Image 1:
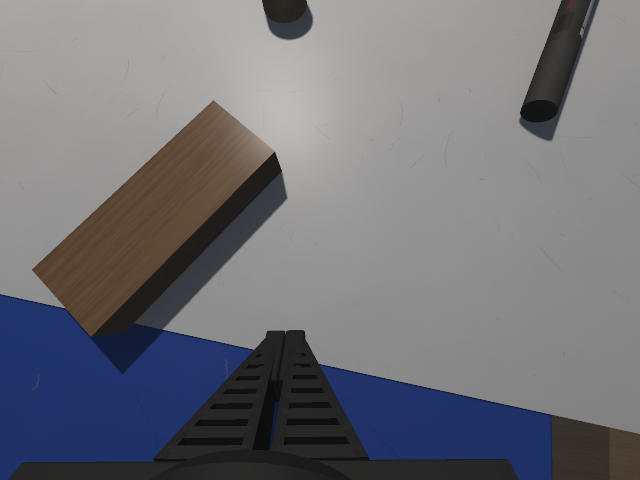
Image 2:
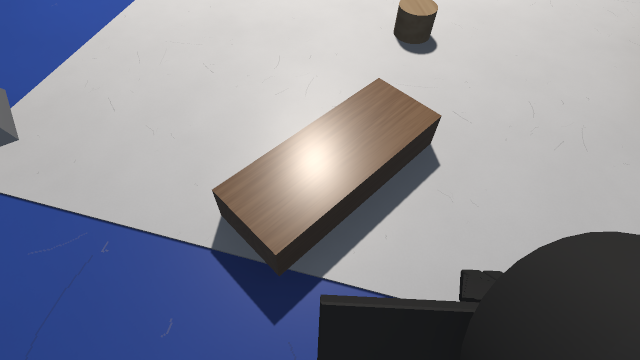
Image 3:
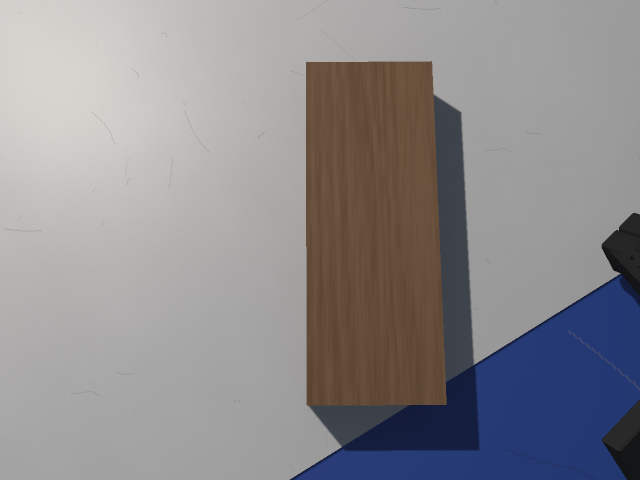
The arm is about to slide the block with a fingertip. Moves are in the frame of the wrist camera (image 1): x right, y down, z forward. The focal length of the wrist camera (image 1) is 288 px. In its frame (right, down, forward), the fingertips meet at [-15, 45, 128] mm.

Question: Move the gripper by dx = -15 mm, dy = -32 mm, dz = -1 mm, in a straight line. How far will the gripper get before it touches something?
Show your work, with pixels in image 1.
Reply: Path of the gripper's tip: [286, 340] to [252, 267]
Height above the table: 11 mm to 20 mm
Nothing is in the way.
Answer: All the way
